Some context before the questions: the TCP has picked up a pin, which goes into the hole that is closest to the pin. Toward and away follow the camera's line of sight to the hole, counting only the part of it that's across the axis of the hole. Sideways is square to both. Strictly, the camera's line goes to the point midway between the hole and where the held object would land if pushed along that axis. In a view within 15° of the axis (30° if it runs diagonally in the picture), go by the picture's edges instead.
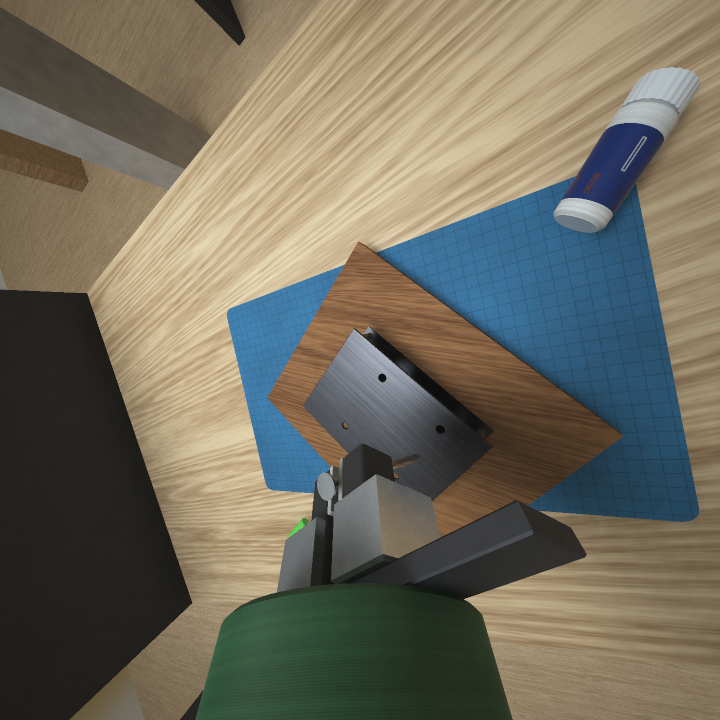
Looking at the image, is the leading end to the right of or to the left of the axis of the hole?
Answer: Left

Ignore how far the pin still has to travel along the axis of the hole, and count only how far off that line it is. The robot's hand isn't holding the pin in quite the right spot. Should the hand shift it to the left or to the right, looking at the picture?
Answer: It should shift it to the right.

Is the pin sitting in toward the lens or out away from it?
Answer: out

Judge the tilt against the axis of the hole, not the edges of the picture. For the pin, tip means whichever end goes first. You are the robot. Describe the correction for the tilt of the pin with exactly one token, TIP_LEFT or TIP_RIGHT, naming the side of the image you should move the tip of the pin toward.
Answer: TIP_LEFT

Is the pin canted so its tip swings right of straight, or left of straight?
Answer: Right

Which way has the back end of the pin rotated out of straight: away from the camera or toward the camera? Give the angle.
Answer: Toward the camera, 6°

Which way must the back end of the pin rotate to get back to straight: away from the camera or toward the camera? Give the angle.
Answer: Away from the camera, 6°
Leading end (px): (420,455)
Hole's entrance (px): (440,429)
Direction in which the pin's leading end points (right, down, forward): [0.66, 0.12, 0.74]
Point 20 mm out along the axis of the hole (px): (433,442)
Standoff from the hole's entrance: 26.0 mm
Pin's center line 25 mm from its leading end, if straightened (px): (407,478)
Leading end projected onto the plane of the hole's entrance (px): (430,437)
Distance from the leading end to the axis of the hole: 9.0 mm
